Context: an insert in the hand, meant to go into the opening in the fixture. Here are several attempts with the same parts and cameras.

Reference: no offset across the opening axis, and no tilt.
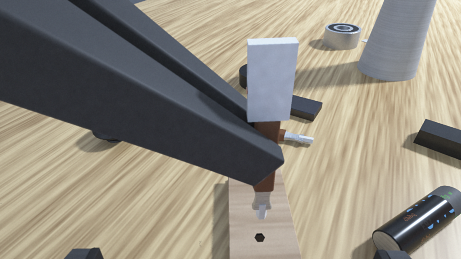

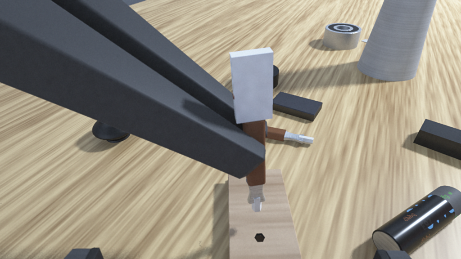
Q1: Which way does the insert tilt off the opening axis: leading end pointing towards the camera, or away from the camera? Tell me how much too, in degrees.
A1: 1° towards
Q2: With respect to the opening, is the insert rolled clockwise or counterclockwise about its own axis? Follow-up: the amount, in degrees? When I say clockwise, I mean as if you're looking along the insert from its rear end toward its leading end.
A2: 7° counterclockwise
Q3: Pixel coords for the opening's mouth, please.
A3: (259, 237)
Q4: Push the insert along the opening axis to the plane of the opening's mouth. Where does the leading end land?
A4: (256, 221)
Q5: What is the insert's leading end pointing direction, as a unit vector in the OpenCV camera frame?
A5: [0.08, 0.80, 0.59]

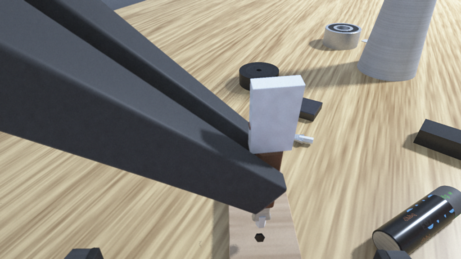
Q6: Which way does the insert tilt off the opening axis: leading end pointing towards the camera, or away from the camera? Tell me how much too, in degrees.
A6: 7° away
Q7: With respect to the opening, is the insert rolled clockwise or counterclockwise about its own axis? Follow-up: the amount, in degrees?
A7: 4° counterclockwise
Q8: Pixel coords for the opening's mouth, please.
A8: (259, 237)
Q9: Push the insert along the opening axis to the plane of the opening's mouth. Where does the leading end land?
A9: (259, 237)
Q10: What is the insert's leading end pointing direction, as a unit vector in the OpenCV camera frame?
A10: [0.03, 0.71, 0.70]
